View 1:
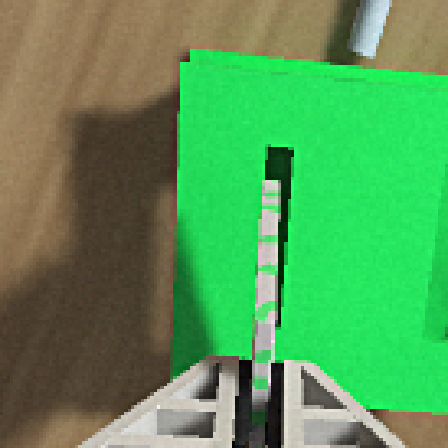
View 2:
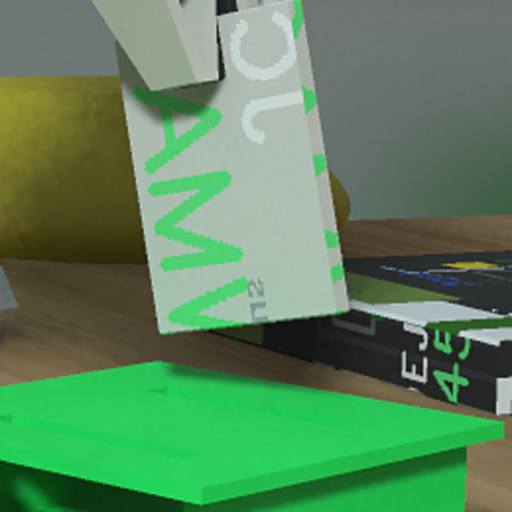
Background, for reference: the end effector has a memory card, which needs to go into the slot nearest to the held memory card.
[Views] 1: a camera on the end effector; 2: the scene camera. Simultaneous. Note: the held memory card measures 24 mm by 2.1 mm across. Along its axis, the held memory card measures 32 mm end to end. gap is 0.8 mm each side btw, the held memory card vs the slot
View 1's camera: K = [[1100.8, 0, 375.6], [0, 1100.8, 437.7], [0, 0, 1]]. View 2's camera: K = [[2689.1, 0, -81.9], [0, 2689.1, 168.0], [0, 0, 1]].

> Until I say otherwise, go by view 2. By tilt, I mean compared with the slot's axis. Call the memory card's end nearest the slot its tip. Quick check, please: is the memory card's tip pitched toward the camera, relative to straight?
Yes

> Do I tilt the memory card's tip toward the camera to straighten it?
No.

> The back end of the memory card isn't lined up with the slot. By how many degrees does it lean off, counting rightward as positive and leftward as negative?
-10°

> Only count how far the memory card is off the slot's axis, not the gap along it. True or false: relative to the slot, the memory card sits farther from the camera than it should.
True

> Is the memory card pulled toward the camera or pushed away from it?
pushed
